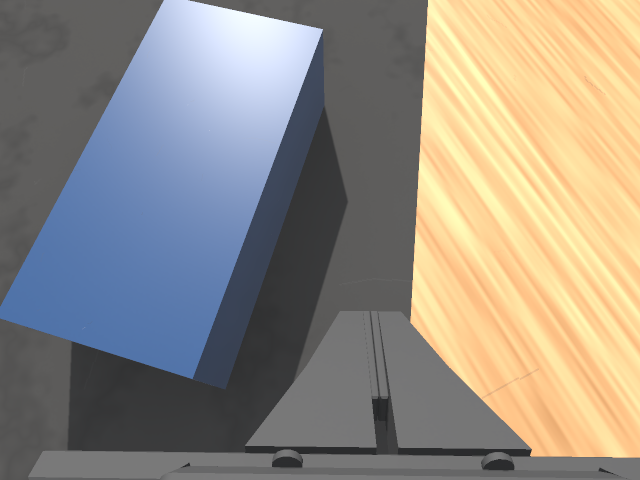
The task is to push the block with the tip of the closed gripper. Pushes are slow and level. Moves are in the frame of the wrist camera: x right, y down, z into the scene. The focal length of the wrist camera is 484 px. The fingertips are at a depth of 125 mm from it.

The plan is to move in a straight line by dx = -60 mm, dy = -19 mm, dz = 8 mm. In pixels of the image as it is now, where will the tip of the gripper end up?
(148, 248)

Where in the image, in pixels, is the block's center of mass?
(195, 187)

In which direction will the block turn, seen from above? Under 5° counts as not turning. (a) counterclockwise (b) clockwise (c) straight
b
